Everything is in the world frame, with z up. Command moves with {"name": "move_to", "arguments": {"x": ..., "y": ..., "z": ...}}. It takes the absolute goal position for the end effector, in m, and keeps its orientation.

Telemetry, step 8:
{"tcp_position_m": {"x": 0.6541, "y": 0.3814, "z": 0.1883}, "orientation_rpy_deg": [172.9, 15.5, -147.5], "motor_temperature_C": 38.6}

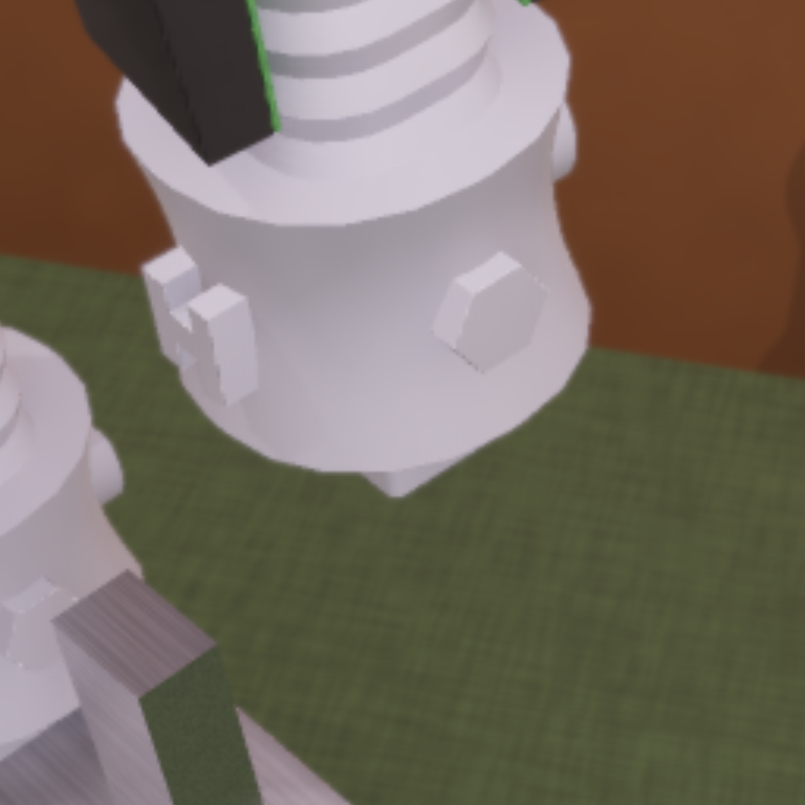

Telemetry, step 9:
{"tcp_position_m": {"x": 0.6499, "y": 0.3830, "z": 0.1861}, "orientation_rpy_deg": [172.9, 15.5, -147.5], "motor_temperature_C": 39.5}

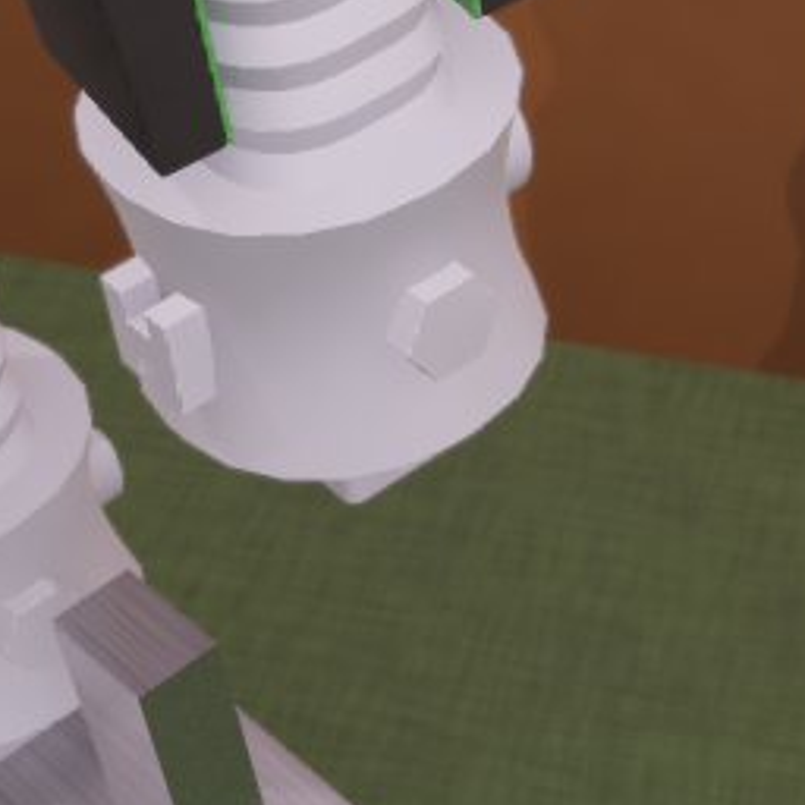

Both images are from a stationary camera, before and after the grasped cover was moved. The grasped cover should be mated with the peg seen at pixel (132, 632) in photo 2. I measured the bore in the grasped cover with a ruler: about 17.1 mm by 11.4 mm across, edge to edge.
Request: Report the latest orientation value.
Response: [172.9, 15.5, -147.5]

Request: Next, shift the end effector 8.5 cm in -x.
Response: {"name": "move_to", "arguments": {"x": 0.5649, "y": 0.3830, "z": 0.1861}}

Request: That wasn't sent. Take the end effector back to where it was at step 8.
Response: {"name": "move_to", "arguments": {"x": 0.6541, "y": 0.3814, "z": 0.1883}}
